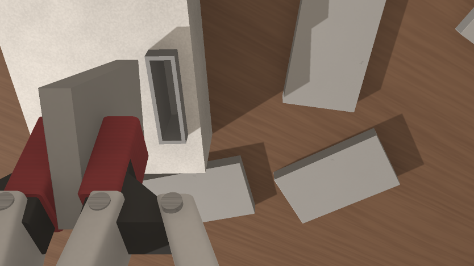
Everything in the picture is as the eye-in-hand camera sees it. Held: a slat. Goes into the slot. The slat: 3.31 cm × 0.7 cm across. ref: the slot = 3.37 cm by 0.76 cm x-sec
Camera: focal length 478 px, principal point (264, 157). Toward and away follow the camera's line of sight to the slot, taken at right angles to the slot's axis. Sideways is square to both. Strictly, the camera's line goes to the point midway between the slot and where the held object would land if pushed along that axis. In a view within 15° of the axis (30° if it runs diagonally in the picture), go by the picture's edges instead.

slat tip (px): (131, 110)
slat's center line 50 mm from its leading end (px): (72, 155)
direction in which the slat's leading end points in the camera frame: [0.01, -0.30, 0.95]
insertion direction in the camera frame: [0.00, -0.55, 0.83]
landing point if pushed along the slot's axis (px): (144, 83)
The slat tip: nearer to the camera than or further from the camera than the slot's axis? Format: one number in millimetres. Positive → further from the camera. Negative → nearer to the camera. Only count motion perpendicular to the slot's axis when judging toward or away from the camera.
-4
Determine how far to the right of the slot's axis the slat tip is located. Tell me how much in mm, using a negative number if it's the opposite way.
-10
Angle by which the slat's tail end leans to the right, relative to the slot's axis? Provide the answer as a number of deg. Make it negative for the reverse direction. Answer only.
-7.7
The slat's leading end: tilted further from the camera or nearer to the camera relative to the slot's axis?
further
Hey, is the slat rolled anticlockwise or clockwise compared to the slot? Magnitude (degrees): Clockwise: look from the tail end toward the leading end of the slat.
clockwise, 1.2°
